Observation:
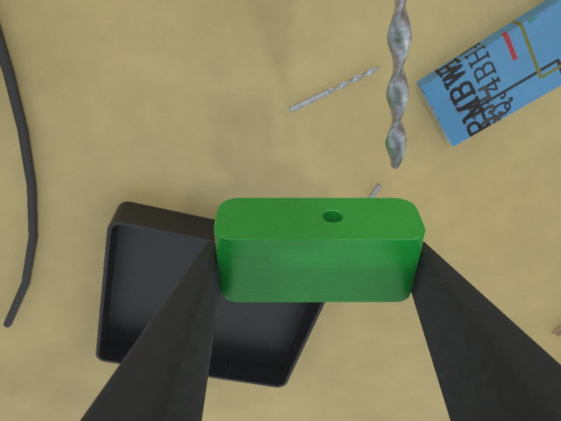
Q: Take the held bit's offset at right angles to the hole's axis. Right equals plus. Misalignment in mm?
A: 10 mm
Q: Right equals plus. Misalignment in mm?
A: 10 mm
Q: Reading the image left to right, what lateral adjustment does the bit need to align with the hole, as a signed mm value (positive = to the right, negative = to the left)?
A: -10 mm
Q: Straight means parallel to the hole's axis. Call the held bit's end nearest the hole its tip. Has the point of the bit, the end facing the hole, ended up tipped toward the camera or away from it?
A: Away from it
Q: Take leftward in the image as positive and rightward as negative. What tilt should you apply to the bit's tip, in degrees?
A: 7°
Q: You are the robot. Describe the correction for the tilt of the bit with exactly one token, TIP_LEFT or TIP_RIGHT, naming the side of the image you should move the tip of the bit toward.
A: TIP_LEFT
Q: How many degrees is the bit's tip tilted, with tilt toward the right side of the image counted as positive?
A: 7°
